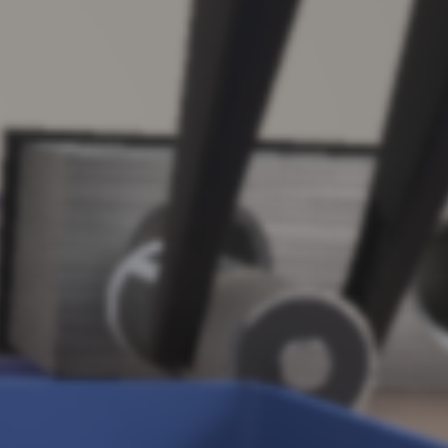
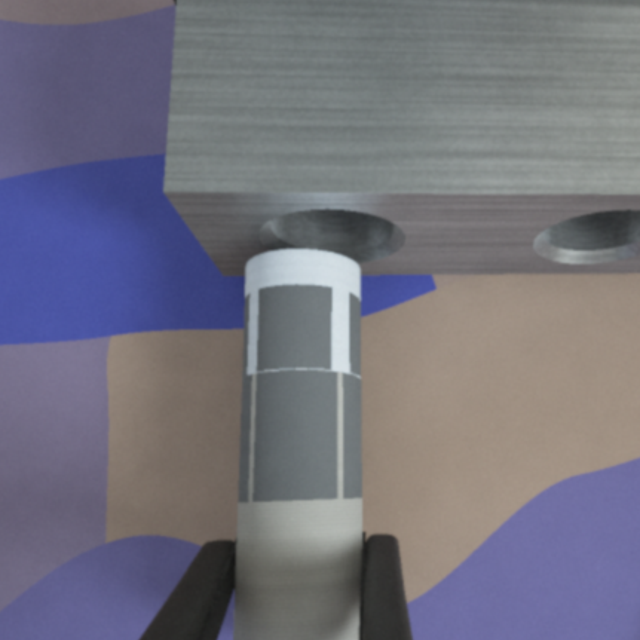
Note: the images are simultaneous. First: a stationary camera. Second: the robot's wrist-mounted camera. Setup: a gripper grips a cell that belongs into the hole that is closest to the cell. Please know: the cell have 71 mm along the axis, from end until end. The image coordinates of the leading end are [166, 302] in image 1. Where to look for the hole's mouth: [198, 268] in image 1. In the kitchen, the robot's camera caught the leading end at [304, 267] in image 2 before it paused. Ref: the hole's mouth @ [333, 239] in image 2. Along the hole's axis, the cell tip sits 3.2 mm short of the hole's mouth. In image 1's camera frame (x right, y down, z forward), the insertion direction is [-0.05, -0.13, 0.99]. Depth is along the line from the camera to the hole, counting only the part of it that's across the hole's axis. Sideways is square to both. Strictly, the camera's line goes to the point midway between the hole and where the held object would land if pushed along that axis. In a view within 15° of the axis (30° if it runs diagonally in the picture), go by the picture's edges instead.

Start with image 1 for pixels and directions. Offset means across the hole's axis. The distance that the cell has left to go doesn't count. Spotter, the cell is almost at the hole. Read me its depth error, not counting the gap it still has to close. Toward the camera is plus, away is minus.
+3.6 mm
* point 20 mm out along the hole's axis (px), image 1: [232, 281]
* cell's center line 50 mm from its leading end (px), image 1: [257, 344]
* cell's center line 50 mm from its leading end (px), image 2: [300, 545]
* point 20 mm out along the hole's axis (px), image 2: [333, 347]
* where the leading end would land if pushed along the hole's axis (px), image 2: [304, 251]
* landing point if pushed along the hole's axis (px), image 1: [161, 300]
